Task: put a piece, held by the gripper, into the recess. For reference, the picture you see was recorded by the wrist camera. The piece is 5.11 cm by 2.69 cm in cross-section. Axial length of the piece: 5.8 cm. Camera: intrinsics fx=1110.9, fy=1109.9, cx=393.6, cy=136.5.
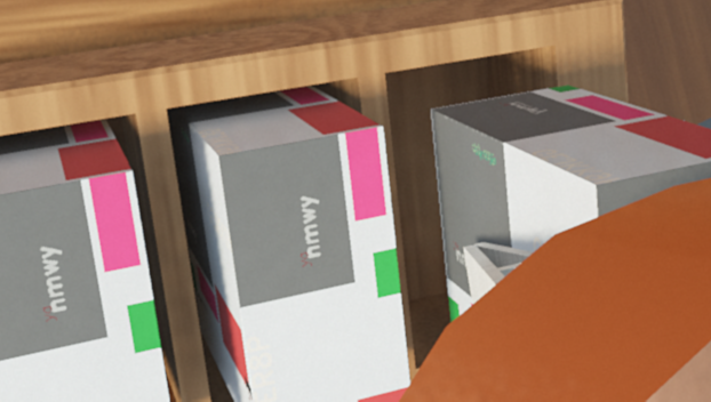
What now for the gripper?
It's lined up and straight, so slide it straight in.
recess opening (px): (484, 208)
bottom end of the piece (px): (511, 232)
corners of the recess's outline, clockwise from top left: (384, 72), (555, 45), (574, 329), (415, 369)
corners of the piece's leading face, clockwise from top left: (430, 109), (567, 84), (584, 343), (456, 376)
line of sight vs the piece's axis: 30°
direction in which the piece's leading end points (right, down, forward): [-0.33, -0.19, 0.92]
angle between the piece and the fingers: 11°
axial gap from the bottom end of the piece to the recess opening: 11.9 mm
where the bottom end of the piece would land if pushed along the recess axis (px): (485, 215)
